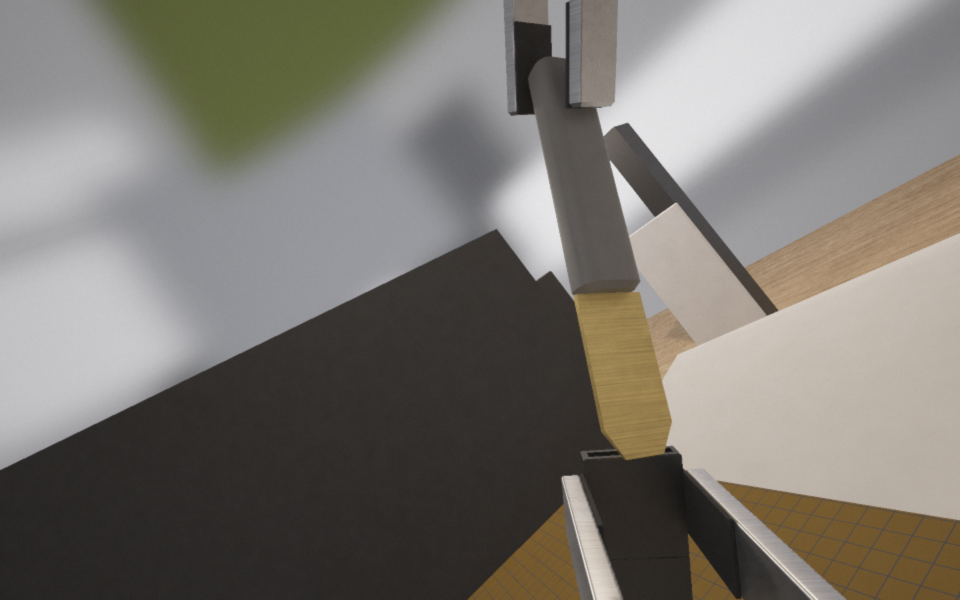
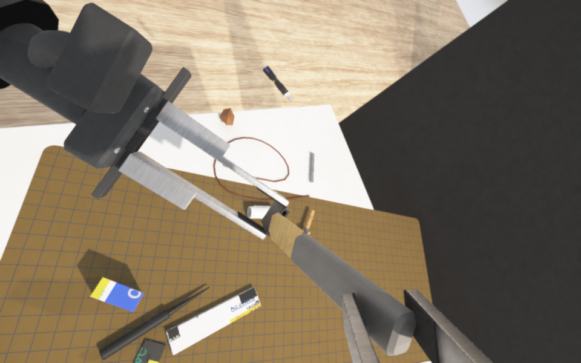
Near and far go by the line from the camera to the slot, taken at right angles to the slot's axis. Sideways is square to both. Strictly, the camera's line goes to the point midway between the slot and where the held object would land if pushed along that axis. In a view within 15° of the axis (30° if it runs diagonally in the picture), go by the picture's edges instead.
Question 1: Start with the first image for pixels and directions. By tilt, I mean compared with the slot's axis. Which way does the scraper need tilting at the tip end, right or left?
Left
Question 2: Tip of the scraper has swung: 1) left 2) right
2
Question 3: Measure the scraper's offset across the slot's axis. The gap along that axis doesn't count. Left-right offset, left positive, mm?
-3.9 mm
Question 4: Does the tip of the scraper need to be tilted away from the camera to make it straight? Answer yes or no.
yes
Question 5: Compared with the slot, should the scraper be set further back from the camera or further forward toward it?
Further back
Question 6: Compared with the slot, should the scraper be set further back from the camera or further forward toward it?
Further back
